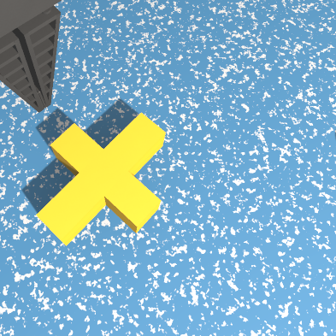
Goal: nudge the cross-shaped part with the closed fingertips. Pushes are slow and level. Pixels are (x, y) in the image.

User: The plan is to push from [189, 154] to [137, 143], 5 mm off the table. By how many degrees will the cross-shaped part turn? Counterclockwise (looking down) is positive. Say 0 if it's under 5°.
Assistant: 23
